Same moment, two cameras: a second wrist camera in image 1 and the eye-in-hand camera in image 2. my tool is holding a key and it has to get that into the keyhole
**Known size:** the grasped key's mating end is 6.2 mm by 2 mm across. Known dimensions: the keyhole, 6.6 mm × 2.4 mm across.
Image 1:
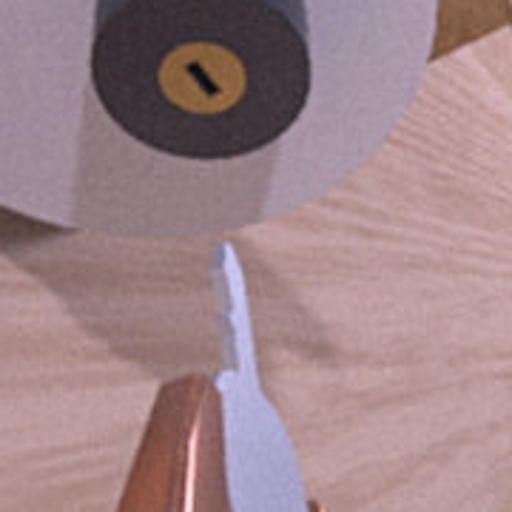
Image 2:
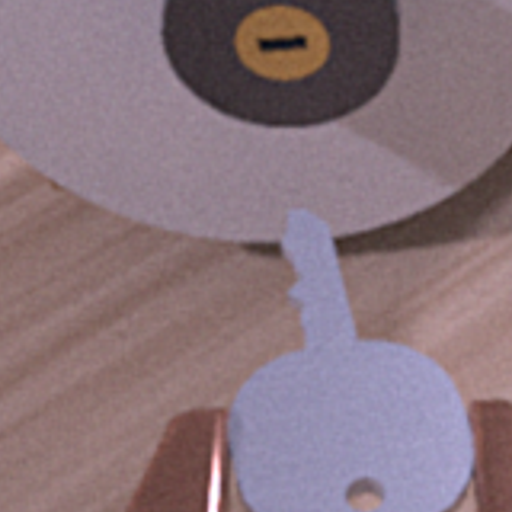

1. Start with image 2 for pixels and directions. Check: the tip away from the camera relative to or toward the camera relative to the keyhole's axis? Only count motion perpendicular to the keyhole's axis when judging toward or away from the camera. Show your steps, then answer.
Image 2: tip at (297, 215), keyhole at (282, 43)
Image 1: tip at (221, 247), keyhole at (202, 78)
Let g be the gap along the axis, d the offset away from image 2's camera, and s the offset to the right in image 2
s ≈ 1.8 mm
In image 2 it looks 19.5 mm out along the axis: 0.65 g + 0.76 d - 0.01 s = 19.5
In image 1 it looks 2.4 mm across the axis (right is positive): -0.9 d + 0.43 s = 2.4
Solving: g = 32.1 mm, d = -1.8 mm
Answer: toward

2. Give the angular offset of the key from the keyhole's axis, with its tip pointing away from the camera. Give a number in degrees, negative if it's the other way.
2

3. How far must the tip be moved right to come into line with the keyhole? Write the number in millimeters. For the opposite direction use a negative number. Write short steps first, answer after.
Tip at (297, 215), keyhole at (282, 43)
Gap along the axis ≈ 32.3 mm
Pushed straight in, it lands at (296, 33)
Its miss has a component of 13.9 px right
Scale that way ≈ 7.67 px/mm
Offset = 13.9 / 7.67 = 1.8 mm
Answer: -1.8

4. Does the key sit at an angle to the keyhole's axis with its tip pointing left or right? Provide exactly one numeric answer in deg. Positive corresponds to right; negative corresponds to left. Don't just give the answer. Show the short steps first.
Tip at (297, 215)
30 mm back along its center line: (345, 419)
If it were straight, that would be at (298, 428)
The difference has a component of 47.5 px right
At about 9.65 px/mm, that's 47.5 / 9.65 = 4.9 mm
Its rear end leans asin(4.9 / 30) = 9° that way, so its tip points left
Answer: -9
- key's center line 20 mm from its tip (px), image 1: (240, 381)
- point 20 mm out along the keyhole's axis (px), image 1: (202, 175)
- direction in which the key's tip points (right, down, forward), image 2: [-0.26, -0.78, 0.57]
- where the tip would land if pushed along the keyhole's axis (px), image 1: (219, 84)

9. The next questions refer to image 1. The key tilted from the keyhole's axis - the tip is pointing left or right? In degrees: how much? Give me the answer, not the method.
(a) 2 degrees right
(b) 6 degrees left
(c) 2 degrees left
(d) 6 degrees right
b

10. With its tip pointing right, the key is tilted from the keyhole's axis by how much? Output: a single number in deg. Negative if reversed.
-6

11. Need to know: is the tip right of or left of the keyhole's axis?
right

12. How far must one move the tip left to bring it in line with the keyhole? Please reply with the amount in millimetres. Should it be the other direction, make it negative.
2.4
